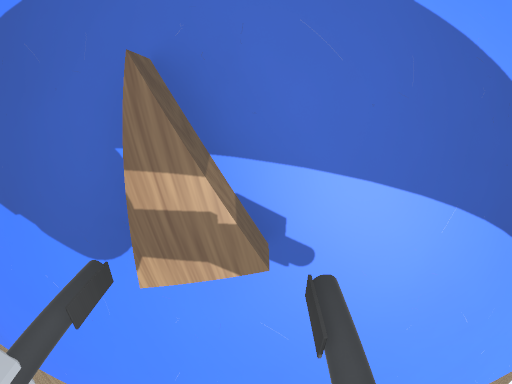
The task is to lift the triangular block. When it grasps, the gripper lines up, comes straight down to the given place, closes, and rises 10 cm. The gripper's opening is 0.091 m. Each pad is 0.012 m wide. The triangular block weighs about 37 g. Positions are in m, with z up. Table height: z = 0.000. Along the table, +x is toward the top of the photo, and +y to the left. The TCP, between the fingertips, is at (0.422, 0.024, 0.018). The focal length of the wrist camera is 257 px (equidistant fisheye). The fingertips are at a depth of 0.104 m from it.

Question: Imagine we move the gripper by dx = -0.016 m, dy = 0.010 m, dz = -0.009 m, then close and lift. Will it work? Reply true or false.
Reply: false

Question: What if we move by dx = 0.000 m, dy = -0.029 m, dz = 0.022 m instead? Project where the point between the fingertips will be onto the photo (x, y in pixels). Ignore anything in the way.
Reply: (268, 322)

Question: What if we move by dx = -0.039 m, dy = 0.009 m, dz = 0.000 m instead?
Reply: (193, 337)

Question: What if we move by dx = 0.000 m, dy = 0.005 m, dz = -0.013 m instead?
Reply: (195, 265)

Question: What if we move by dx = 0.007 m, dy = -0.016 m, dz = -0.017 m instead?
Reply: (239, 250)
